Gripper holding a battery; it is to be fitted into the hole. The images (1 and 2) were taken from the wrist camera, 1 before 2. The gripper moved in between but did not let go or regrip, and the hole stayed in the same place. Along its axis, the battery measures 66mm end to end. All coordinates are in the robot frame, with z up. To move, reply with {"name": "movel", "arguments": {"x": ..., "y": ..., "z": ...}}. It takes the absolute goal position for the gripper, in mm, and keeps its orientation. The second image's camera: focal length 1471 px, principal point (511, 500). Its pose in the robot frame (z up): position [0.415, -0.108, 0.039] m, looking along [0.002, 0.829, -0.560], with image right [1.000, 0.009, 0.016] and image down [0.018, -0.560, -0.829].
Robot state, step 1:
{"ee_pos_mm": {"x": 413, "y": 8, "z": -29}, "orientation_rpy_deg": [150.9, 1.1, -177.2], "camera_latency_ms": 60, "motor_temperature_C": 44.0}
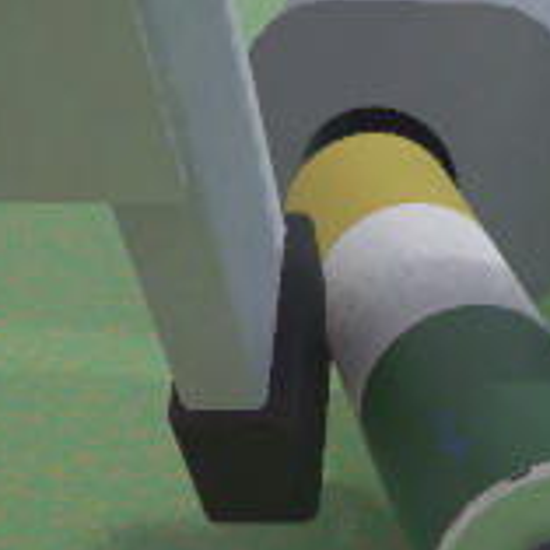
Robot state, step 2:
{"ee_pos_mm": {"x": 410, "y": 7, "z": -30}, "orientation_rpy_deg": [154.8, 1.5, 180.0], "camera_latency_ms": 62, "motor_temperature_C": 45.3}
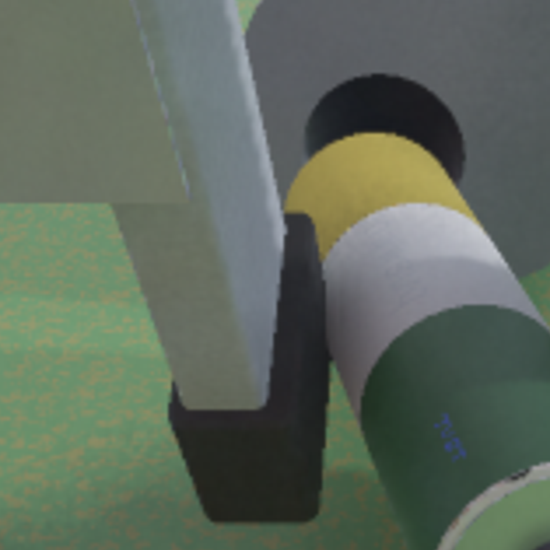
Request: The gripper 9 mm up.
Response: {"name": "movel", "arguments": {"x": 410, "y": 7, "z": -21}}
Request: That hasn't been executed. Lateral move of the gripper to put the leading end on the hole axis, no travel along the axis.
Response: {"name": "movel", "arguments": {"x": 410, "y": 7, "z": -30}}
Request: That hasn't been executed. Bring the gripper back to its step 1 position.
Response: {"name": "movel", "arguments": {"x": 413, "y": 8, "z": -29}}
